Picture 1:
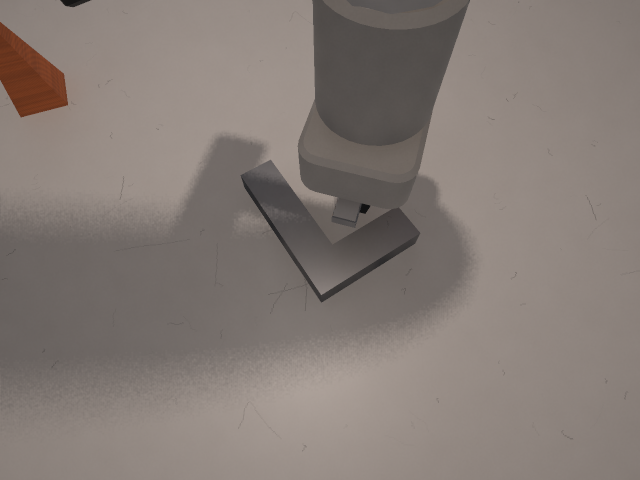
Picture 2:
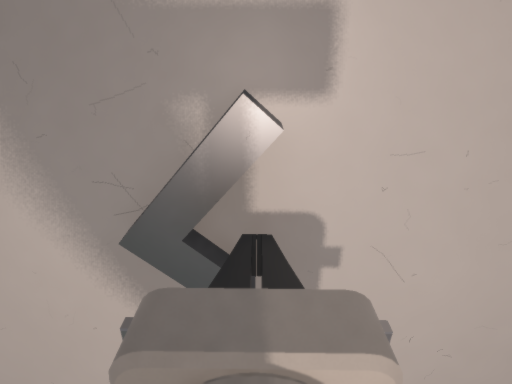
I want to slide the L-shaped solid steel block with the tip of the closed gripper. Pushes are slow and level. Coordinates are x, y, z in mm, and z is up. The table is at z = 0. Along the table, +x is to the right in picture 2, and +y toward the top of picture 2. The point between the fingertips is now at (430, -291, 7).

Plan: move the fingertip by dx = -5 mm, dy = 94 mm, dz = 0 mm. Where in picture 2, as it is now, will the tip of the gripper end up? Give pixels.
(243, 46)

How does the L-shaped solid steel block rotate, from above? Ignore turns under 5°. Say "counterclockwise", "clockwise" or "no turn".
counterclockwise
